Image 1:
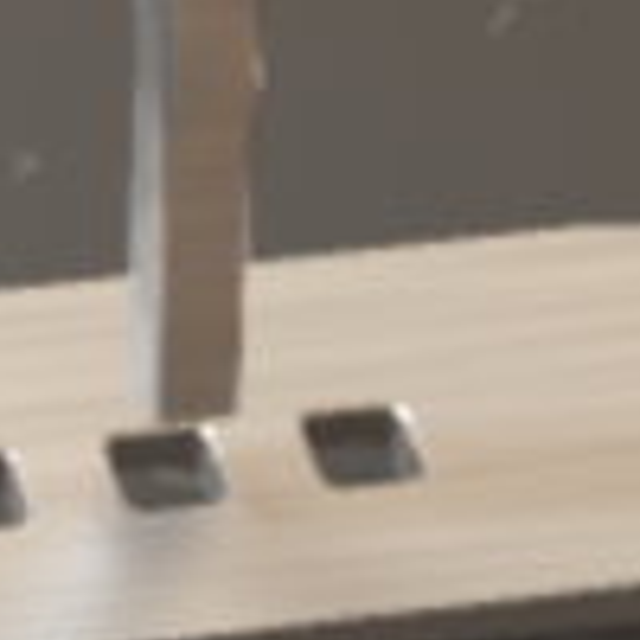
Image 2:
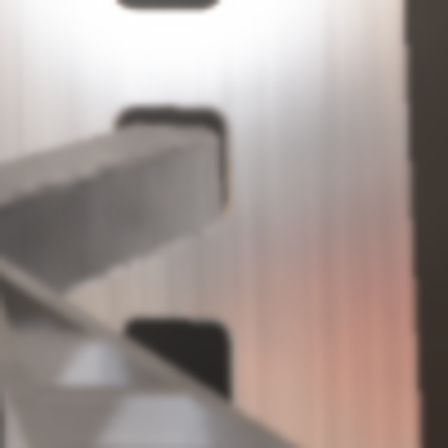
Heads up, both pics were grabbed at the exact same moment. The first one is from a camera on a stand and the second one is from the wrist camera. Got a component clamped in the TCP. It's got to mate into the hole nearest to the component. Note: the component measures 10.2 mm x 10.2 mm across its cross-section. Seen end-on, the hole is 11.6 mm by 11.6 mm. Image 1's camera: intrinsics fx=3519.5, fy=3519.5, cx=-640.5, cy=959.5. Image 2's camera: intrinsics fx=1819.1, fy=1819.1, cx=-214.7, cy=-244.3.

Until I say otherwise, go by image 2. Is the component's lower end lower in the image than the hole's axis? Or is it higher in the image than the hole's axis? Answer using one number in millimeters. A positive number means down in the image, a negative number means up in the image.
+0.1
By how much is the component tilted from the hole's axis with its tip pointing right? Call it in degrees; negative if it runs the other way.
+22
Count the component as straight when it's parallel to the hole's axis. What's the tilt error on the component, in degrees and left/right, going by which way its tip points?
22° right
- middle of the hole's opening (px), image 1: (167, 466)
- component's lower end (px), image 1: (182, 402)
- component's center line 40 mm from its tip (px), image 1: (198, 38)
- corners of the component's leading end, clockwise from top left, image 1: (122, 389), (213, 378), (243, 415), (150, 427)
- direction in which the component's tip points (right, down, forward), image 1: [0.09, 0.84, 0.54]
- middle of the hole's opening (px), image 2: (171, 163)
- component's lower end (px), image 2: (172, 176)
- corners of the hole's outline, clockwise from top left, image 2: (115, 108), (225, 109), (228, 219), (118, 216)
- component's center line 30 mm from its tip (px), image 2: (46, 222)
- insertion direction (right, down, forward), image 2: [0.21, 0.10, 0.97]
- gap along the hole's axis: 10.0 mm
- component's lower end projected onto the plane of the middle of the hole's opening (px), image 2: (172, 164)
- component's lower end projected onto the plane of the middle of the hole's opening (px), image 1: (166, 467)
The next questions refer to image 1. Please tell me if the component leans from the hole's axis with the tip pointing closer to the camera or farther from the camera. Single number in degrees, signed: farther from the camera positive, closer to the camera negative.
-19
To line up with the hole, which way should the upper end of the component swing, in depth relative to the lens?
Toward the lens
